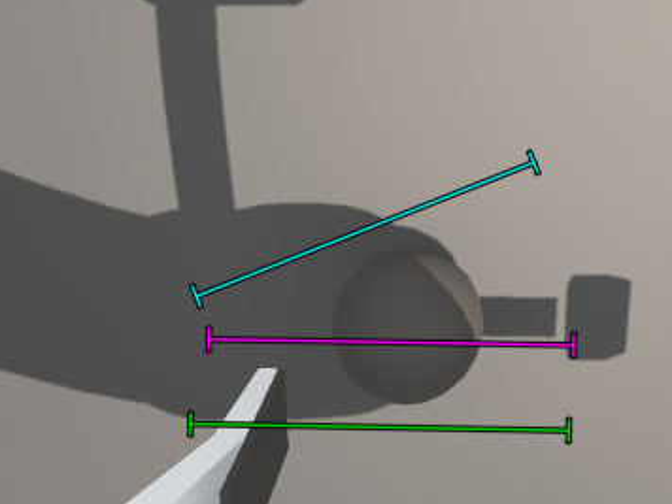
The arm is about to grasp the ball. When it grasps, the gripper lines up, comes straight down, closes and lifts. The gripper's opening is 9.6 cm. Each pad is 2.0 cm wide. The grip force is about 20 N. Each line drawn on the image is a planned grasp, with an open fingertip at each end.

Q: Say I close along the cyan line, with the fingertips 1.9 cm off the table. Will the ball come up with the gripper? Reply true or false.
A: false
